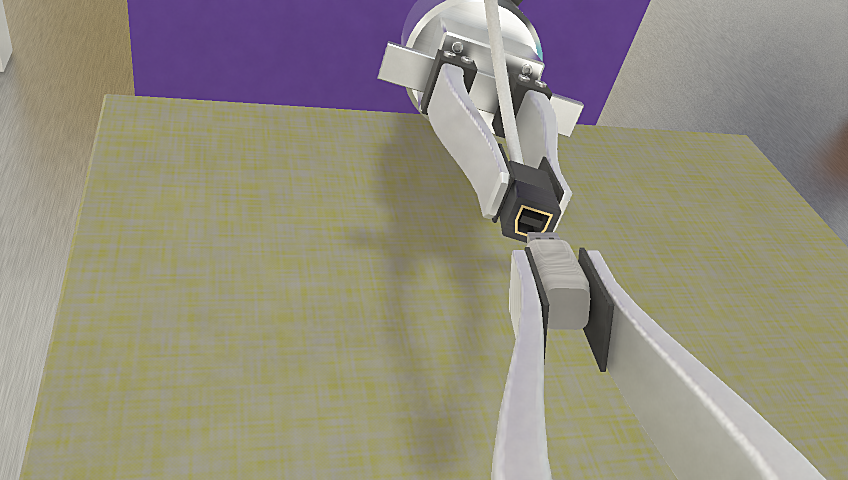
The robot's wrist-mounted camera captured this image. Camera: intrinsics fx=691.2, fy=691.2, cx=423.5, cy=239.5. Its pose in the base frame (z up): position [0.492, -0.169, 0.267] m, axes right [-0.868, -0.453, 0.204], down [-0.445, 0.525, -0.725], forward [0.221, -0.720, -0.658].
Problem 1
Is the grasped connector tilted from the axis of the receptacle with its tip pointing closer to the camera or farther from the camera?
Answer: Farther
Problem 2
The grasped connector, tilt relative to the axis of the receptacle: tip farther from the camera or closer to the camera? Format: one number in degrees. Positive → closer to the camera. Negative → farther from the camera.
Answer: -9
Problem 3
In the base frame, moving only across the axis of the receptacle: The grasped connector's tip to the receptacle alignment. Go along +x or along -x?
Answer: +x
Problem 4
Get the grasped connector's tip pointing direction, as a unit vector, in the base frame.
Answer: [0.32, -0.86, -0.39]
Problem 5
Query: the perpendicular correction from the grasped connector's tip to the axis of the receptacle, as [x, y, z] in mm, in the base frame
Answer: [1.2, 0.5, 0.1]
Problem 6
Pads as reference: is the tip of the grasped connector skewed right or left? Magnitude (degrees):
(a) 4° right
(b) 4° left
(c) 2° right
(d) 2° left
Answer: c
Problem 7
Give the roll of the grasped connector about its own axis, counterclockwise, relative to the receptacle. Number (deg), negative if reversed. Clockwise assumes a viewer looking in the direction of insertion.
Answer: +18
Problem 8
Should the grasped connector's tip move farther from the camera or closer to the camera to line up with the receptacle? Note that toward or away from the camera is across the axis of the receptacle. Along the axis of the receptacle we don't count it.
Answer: Closer
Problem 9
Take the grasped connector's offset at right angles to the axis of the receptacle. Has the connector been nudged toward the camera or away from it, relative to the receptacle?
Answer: Away from it
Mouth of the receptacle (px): (531, 222)
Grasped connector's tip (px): (541, 244)
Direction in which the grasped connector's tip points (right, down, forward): [0.04, -0.31, 0.95]
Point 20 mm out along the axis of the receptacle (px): (539, 256)
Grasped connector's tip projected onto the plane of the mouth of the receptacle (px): (535, 224)
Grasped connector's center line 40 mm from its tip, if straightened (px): (563, 328)
